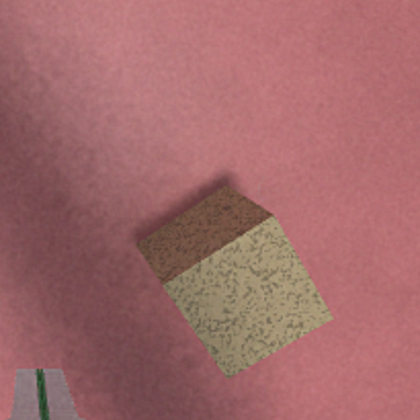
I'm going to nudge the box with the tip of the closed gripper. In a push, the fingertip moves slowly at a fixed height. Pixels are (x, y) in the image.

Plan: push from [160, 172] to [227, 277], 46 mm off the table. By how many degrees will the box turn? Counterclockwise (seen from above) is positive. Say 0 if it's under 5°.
0
